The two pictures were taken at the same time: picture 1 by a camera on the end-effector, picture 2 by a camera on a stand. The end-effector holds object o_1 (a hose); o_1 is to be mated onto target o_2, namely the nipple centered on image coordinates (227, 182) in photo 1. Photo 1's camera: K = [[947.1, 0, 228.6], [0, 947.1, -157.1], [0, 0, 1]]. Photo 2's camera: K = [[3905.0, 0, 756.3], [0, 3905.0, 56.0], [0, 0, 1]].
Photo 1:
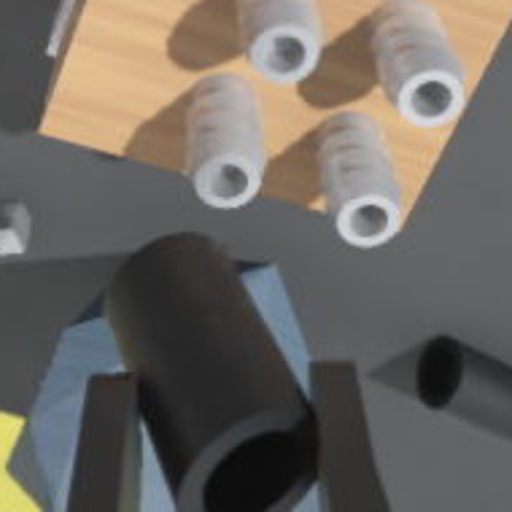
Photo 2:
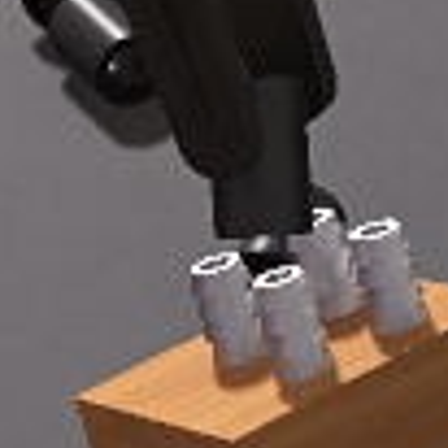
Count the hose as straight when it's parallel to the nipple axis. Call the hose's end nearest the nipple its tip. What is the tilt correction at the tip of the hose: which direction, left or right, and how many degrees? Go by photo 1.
Right, 20°
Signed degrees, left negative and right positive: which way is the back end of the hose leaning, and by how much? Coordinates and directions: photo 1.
+20°
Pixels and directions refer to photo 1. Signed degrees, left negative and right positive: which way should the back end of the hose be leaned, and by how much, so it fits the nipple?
-20°
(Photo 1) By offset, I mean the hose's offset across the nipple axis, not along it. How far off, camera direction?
6 mm too far from the camera.
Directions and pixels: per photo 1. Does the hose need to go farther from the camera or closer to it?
Closer to the camera, by 6 mm.
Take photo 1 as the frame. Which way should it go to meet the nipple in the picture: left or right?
Right
